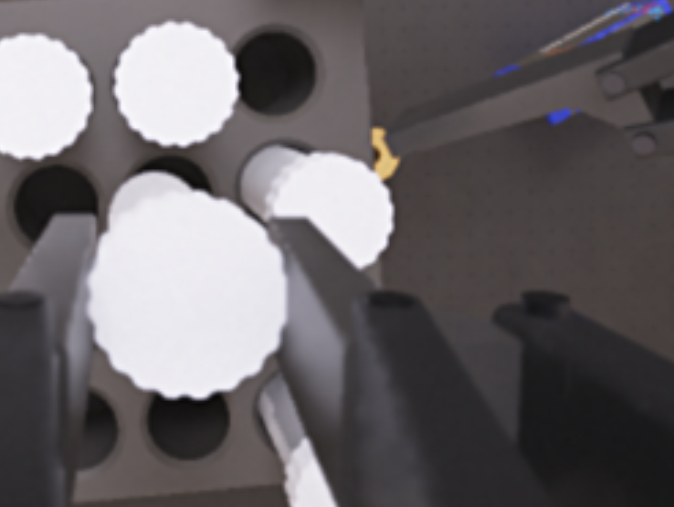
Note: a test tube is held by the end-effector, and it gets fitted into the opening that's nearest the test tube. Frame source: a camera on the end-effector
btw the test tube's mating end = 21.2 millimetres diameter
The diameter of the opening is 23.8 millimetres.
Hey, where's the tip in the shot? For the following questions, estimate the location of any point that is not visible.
(154, 217)

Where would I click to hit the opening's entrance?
(170, 197)

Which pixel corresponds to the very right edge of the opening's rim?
(213, 197)

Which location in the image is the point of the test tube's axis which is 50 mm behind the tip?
(165, 242)

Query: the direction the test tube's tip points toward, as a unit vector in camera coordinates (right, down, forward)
[-0.03, -0.03, 1.00]

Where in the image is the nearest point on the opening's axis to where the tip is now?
(181, 217)

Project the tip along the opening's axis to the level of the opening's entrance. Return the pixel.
(147, 197)

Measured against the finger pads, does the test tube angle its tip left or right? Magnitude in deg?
Left, 1°

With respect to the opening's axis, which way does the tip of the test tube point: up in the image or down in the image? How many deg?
Down, 2°

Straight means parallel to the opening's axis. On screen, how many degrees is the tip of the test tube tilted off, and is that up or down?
2°, down

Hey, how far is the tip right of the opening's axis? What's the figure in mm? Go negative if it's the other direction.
-6

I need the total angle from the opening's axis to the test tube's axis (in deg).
2°
